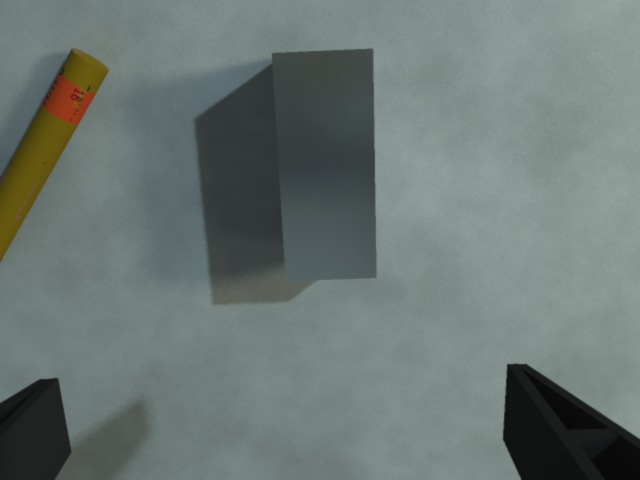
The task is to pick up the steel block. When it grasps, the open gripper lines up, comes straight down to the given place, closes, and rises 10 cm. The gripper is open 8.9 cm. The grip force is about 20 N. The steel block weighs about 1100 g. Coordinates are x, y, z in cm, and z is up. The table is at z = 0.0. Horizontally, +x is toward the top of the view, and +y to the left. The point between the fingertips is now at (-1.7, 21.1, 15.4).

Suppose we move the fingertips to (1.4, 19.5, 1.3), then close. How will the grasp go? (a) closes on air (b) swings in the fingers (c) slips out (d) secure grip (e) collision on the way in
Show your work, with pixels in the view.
Open fingertips: (237, 161) and (448, 154)
Their height above the table: 1.3 cm
Way in: clear.
The fingers overlap it by 3.5 cm from their tips.
Width at the pads: 3.4 cm
Once gripped, the pads press on it head-on.
Weight: about 1100 g
Center of mass: (326, 161), 0.1 cm horizontally from the middle of where it's gripped
The pads can hold that.
Answer: d

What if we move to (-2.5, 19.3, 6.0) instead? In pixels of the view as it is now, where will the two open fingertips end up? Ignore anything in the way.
(228, 290) and (474, 281)

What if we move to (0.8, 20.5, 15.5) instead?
(81, 306) and (554, 290)
